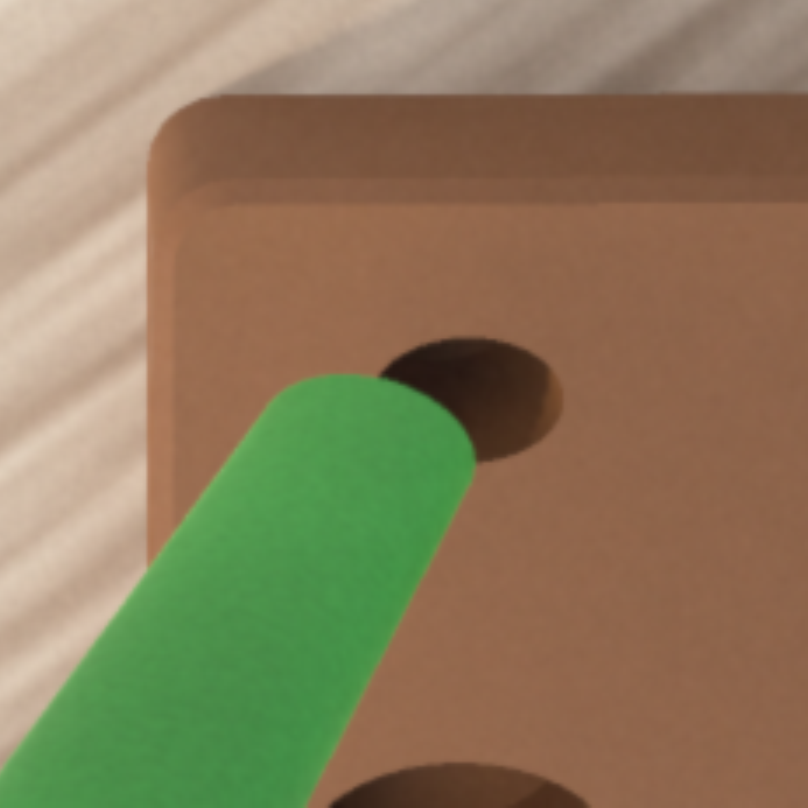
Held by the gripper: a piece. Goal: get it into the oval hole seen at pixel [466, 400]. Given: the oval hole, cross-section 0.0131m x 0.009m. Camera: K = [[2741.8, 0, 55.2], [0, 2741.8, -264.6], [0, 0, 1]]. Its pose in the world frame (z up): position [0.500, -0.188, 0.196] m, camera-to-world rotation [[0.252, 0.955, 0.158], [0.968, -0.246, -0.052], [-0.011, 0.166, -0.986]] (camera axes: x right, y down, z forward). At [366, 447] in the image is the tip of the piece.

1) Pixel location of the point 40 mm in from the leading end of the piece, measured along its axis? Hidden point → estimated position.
[152, 792]
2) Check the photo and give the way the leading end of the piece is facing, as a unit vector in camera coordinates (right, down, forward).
[0.34, -0.14, 0.93]
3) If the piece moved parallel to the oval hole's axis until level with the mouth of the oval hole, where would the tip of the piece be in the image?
[326, 281]
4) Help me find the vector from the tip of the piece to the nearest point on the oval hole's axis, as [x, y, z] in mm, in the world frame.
[10.6, 7.2, 0.0]
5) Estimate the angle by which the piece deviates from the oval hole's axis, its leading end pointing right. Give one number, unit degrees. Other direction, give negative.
18
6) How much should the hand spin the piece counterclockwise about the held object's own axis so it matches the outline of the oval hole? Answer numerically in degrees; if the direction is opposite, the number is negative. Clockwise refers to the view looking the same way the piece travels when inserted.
3
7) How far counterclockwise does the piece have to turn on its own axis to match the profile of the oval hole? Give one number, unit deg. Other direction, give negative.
3
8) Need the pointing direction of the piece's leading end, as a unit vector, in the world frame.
[0.10, 0.32, -0.94]
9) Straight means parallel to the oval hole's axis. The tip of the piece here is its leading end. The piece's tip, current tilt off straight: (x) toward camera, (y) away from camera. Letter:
y
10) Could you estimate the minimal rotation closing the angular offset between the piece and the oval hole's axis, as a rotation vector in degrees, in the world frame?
[-18, 6, 0]
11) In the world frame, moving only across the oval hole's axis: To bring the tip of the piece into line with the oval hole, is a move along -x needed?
no
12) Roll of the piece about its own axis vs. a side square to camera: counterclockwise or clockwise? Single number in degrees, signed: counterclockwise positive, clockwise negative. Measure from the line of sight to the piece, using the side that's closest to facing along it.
26
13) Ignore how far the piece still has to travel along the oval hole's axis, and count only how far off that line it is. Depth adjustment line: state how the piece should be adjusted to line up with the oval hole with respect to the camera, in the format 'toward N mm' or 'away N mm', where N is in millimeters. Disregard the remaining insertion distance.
away 10.8 mm
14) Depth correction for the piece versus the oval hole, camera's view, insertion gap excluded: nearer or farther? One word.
farther
